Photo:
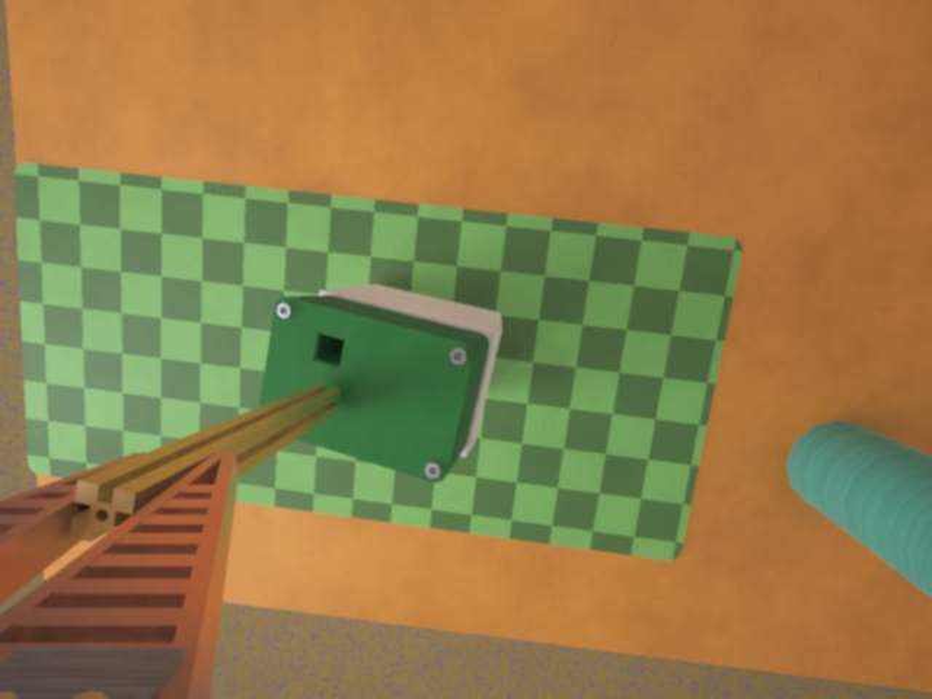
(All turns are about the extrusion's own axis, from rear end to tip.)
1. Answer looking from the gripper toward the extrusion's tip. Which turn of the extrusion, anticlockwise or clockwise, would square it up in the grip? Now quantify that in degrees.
12 deg anticlockwise
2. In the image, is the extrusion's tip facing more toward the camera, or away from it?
away
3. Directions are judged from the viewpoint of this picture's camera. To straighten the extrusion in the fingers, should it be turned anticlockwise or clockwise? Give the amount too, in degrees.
12 deg anticlockwise
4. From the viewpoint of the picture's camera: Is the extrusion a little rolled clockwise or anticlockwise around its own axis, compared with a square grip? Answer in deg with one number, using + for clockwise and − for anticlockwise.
+12
